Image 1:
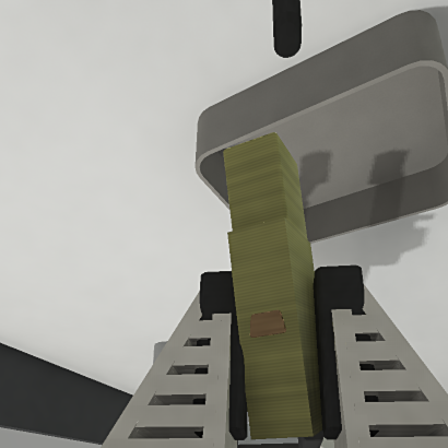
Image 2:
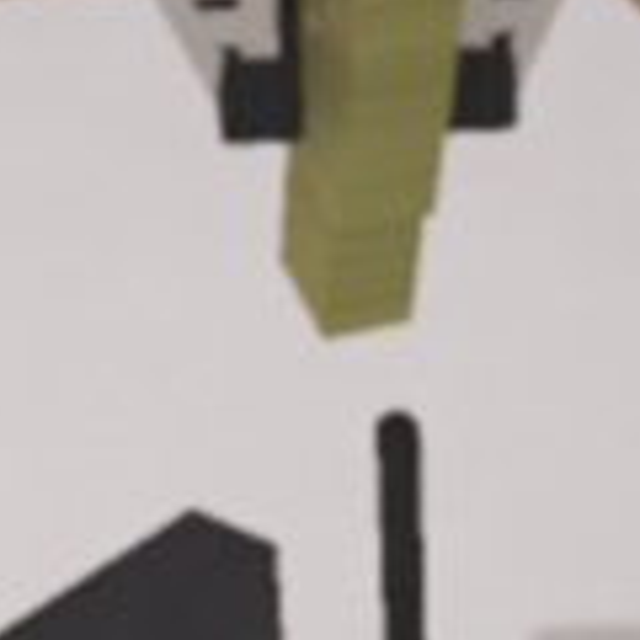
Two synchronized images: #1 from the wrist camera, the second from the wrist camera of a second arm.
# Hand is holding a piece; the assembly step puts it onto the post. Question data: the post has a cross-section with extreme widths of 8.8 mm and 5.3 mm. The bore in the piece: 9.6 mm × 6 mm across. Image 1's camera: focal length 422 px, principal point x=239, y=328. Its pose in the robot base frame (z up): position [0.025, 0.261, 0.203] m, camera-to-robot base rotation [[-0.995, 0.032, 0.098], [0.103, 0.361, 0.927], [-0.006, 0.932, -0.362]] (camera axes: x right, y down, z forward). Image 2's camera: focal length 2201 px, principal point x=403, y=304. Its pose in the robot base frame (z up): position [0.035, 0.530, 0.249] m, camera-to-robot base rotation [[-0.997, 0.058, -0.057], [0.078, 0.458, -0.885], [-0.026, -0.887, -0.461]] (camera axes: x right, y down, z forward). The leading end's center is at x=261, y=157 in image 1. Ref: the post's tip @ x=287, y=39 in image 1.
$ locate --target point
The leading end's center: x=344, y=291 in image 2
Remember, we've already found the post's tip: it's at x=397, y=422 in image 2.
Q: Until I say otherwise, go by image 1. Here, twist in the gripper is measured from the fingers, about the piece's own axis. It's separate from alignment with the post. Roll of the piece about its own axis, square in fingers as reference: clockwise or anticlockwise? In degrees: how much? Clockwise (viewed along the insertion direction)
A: 17.9° anticlockwise
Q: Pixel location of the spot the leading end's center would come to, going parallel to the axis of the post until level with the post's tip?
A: x=260, y=78
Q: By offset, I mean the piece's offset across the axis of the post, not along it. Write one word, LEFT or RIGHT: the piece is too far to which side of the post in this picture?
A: LEFT
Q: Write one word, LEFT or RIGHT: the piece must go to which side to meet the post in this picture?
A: RIGHT
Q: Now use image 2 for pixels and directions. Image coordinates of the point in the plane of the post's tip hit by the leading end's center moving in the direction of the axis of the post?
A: x=351, y=460
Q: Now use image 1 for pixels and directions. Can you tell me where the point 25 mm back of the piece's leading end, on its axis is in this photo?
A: x=278, y=285
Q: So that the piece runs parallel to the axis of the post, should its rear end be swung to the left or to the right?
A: Left
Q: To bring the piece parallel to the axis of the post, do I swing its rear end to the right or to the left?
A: Left
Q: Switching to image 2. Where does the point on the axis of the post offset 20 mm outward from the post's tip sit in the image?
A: x=392, y=263
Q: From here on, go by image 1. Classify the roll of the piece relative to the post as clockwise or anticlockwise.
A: Anticlockwise
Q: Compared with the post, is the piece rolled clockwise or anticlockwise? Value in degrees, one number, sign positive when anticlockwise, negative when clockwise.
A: 18.6
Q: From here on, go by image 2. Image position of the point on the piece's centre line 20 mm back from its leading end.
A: x=358, y=141
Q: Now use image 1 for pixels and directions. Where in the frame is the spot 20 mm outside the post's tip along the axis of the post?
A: x=291, y=119
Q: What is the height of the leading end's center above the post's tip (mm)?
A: 20.8
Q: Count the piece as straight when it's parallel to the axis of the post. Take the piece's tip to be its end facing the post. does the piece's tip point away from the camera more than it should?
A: no
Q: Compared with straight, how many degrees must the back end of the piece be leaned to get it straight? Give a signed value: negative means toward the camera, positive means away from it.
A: -15.1°
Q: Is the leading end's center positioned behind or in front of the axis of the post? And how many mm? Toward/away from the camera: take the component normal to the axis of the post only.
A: 7.5 mm behind
